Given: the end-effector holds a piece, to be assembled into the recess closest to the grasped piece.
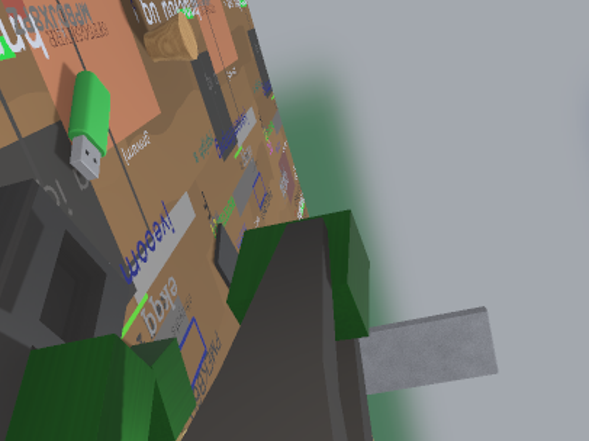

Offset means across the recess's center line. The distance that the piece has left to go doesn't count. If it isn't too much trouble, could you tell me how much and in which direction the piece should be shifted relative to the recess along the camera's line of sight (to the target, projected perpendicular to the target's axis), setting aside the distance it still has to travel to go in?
14.1 mm toward the camera
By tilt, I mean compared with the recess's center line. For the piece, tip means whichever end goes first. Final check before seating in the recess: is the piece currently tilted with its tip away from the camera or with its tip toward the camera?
It is tilted with its tip 6.6° away from the camera.
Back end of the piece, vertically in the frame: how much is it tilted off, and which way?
2.0°, down
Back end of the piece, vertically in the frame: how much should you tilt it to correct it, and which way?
2.0°, up
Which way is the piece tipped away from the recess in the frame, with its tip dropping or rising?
rising
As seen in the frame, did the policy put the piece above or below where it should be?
Below
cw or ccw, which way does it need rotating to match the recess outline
ccw
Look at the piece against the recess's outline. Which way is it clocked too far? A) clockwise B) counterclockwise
A
